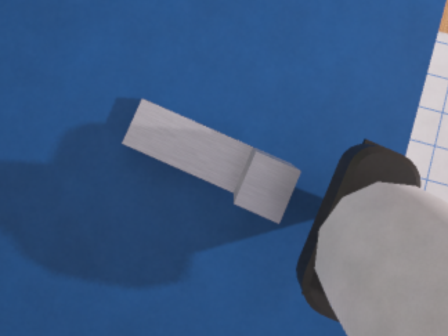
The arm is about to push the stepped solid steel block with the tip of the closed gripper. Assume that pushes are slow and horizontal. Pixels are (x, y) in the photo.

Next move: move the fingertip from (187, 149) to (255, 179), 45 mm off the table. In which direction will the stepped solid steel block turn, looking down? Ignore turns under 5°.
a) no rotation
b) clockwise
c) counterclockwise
a
